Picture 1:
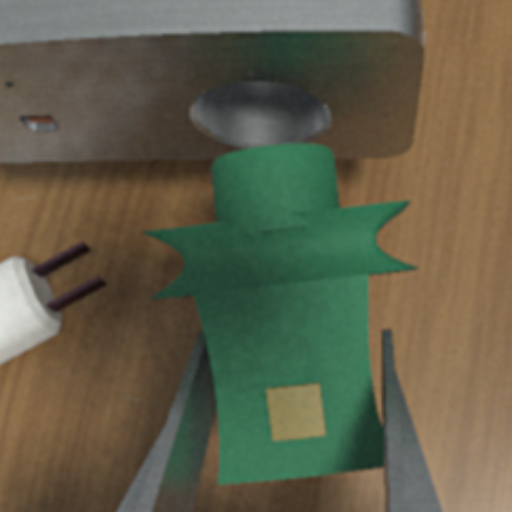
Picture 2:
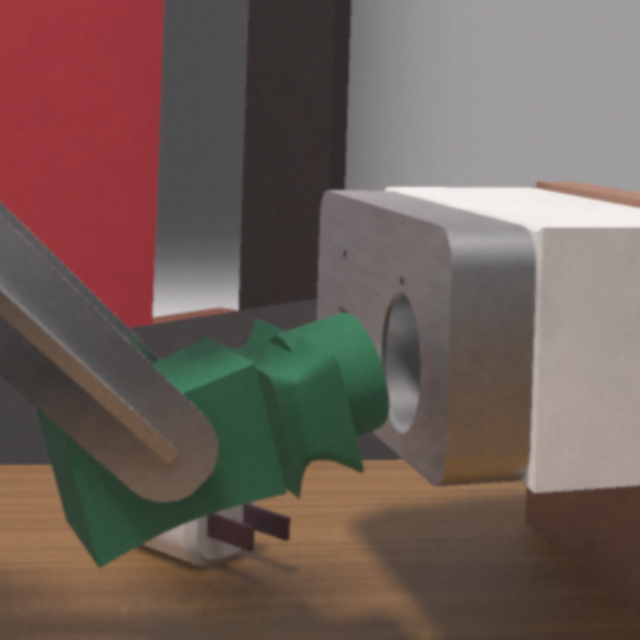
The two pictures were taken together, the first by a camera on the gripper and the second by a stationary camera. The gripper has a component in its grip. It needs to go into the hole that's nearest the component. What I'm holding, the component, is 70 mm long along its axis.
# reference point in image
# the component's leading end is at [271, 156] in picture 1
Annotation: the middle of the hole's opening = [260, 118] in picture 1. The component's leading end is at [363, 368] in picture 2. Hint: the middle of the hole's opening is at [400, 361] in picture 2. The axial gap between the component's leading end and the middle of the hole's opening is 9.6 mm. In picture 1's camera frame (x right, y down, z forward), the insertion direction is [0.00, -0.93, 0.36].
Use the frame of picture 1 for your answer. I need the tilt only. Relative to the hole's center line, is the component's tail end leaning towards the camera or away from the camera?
away

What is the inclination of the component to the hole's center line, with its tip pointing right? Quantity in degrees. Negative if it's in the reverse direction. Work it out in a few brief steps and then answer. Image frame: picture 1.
Tip at [271, 156]
50 mm back along its center line: [297, 377]
If it were straight, that would be at [262, 377]
The difference has a component of 37.0 px right
At about 4.67 px/mm, that's 37.0 / 4.67 = 7.9 mm
Its tail end leans asin(7.9 / 50) = 9° that way, so its tip points left
So: -9

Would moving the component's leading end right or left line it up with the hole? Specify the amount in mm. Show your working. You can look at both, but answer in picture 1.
Tip at [271, 156], hole at [260, 118]
Gap along the axis ≈ 9.6 mm
Pushed straight in, it lands at [274, 119]
Its miss has a component of 13.4 px right
Scale that way ≈ 4.31 px/mm
Offset = 13.4 / 4.31 = 3.1 mm
So: left, 3.1 mm

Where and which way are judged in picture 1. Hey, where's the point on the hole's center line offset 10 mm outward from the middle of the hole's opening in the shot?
[258, 157]

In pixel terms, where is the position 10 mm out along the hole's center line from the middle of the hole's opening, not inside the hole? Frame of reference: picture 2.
[358, 363]

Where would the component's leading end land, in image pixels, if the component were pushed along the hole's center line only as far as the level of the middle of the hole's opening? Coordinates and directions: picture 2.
[403, 367]

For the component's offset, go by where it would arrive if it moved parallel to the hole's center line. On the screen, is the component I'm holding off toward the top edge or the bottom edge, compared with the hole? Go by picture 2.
bottom
